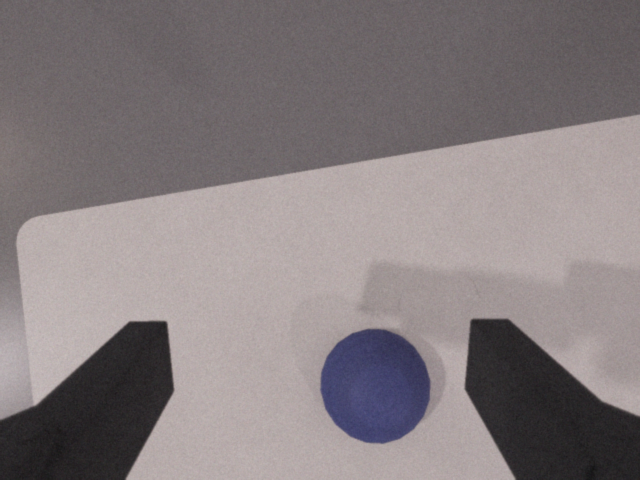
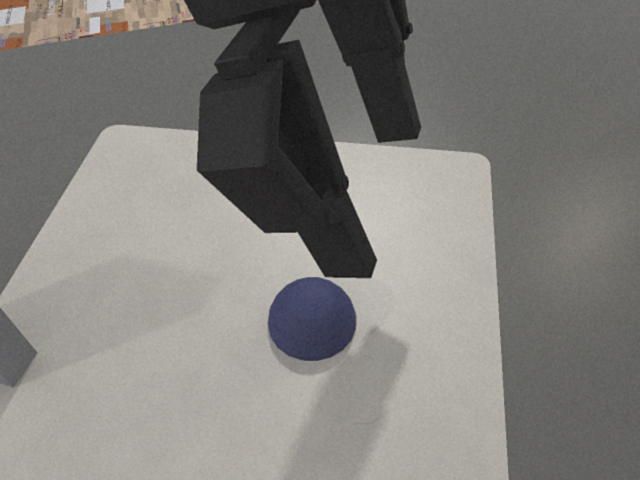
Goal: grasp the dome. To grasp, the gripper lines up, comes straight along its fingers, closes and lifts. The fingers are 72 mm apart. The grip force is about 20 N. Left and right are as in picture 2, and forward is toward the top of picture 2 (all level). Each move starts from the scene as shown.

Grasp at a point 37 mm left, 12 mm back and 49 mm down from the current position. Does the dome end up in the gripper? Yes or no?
No

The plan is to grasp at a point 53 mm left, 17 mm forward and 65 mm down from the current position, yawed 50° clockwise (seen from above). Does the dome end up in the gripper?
No.

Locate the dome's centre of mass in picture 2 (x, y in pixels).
(311, 312)
